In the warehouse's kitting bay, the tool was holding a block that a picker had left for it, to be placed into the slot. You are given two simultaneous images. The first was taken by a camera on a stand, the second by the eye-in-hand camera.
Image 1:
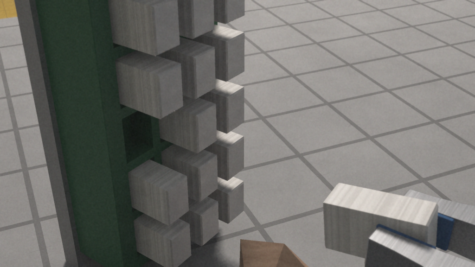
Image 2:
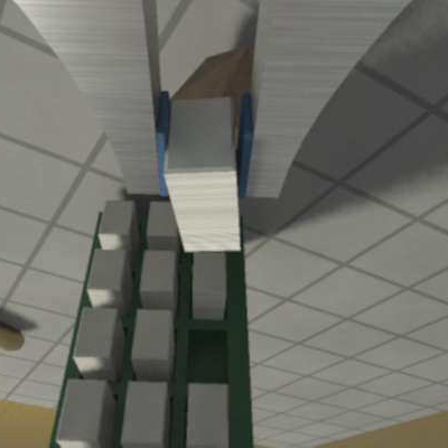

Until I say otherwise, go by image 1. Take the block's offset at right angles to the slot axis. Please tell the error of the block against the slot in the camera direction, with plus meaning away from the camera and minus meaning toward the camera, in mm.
+1.1 mm
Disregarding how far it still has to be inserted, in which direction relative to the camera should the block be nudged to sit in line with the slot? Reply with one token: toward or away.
toward
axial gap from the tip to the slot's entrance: 89.3 mm
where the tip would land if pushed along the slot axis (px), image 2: [205, 354]
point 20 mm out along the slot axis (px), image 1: [174, 149]
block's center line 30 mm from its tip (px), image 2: [201, 142]
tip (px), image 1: [330, 214]
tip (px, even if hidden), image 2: [212, 218]
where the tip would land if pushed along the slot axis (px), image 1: [139, 134]
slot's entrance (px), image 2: [207, 356]
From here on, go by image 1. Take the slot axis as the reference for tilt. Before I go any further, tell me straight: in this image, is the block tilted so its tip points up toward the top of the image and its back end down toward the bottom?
No
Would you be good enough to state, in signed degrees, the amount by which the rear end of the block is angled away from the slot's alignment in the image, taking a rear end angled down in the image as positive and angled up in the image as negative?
-9°
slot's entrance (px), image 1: [138, 134]
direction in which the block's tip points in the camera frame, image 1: [-0.85, -0.15, 0.50]
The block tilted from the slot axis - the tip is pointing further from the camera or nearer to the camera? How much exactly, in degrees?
0°
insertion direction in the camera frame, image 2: [-0.01, 0.67, 0.74]
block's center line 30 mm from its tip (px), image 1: [421, 236]
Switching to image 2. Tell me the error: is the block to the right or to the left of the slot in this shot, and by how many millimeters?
To the left, 0.8 millimeters
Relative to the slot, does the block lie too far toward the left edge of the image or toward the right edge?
It lies too far toward the left edge.
